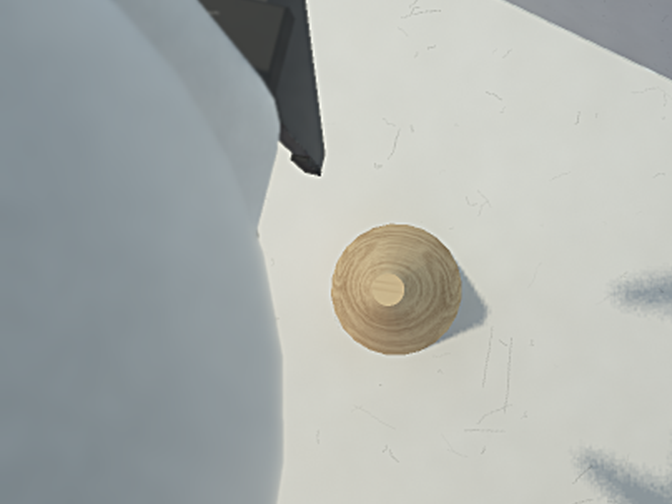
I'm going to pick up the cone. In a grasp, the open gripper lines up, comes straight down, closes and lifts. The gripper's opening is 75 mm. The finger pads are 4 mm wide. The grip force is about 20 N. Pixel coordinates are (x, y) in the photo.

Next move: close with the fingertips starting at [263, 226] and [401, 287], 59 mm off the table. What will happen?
A finger hits the cone on the way in.
